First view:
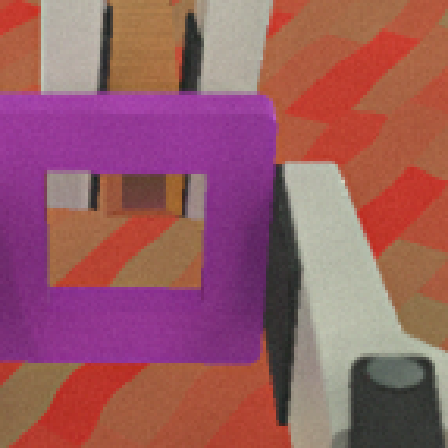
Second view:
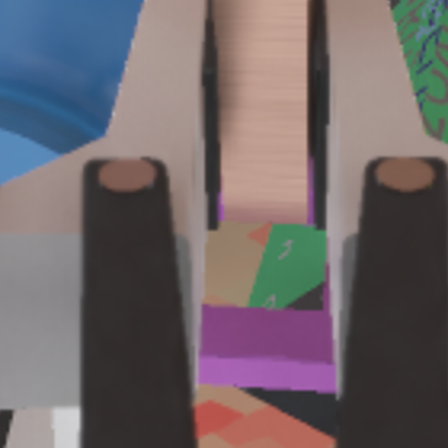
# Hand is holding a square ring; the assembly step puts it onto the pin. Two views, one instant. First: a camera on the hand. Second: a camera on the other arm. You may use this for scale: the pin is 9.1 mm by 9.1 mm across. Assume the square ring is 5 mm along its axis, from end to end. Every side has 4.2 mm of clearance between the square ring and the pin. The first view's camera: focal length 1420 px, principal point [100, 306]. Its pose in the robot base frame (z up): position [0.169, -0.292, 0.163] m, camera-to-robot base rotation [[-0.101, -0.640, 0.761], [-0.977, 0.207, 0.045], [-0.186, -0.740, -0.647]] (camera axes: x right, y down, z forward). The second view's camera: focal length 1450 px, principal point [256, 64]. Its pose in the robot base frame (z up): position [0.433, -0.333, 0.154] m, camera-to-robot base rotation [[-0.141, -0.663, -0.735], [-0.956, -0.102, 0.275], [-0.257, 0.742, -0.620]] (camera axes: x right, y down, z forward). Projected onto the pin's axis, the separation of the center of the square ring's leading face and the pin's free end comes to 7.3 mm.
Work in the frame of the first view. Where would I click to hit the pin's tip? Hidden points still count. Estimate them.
[144, 190]

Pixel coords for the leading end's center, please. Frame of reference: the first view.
[125, 221]

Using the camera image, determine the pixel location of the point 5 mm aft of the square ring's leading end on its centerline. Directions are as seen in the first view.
[125, 243]

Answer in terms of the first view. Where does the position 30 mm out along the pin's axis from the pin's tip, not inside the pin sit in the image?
[149, 334]

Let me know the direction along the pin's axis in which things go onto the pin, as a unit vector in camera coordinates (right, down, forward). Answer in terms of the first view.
[0.01, -0.54, 0.84]

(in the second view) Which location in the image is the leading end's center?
[250, 247]

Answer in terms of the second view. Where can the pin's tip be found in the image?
[268, 205]

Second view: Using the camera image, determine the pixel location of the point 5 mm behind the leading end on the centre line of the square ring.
[251, 276]

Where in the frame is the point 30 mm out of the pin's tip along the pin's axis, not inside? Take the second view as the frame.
[272, 370]

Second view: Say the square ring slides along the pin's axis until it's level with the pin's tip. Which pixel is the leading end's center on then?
[248, 204]

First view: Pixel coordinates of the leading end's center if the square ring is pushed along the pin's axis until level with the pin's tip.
[125, 190]

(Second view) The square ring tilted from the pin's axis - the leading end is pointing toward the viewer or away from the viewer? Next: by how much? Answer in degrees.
0°

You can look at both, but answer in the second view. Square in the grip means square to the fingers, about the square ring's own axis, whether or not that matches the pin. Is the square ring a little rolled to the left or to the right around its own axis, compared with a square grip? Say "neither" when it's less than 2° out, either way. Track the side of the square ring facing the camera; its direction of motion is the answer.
neither

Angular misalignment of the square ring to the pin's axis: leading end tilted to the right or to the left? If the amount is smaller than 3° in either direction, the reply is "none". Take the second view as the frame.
none
